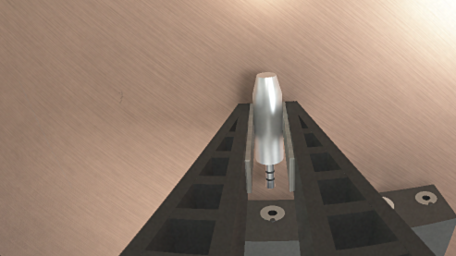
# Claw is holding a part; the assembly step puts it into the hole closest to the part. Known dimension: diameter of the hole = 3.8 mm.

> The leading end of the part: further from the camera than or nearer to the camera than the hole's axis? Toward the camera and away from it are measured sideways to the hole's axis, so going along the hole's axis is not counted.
further
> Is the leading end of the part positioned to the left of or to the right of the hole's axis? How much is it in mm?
1.0 mm left
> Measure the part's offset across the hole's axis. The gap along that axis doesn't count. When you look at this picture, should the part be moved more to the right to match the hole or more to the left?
right
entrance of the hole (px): x=272, y=213
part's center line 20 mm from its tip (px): x=269, y=144
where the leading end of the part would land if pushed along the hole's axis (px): x=270, y=207
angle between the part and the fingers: 90.0°
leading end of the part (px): x=270, y=187
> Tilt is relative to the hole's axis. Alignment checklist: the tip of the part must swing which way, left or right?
left
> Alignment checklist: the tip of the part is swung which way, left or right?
right
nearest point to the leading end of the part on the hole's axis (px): x=272, y=193
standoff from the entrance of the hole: 10.4 mm
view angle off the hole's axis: 50.0°
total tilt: 2.1°
